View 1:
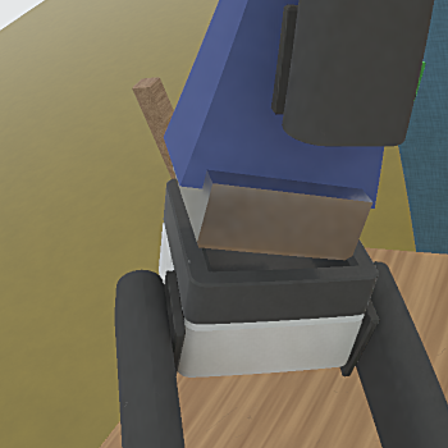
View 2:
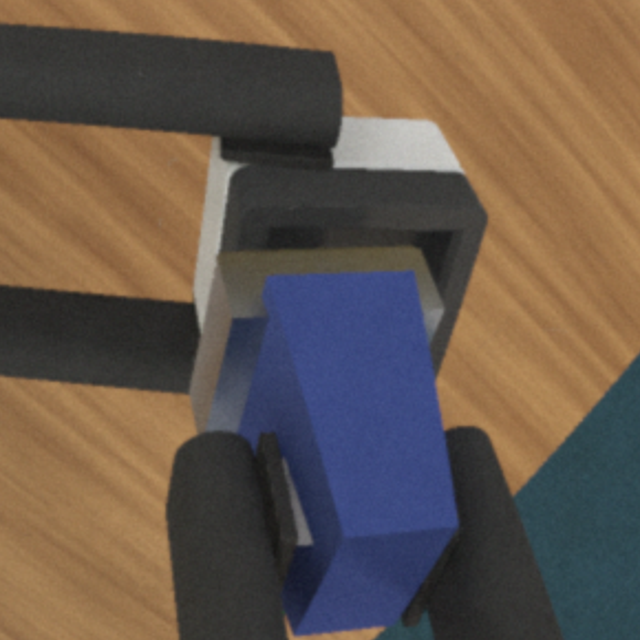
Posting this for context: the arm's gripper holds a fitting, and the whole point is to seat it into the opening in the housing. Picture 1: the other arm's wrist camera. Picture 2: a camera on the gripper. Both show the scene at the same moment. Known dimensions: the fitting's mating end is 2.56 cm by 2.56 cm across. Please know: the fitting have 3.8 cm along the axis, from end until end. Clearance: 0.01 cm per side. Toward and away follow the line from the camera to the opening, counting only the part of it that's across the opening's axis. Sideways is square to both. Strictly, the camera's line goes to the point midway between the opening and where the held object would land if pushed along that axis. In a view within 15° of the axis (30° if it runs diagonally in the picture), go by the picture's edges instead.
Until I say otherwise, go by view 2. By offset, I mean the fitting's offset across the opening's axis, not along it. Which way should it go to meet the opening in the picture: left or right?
Right

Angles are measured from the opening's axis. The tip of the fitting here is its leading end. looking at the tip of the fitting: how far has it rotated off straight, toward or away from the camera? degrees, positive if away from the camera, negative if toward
-8°

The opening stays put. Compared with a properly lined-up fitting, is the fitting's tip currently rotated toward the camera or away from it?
The tip is rotated 8° toward the camera.

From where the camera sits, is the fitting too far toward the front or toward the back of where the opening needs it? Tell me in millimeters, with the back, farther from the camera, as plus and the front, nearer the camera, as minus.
-9.8 mm

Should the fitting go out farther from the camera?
Yes

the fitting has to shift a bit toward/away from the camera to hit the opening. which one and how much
away, 9.8 mm
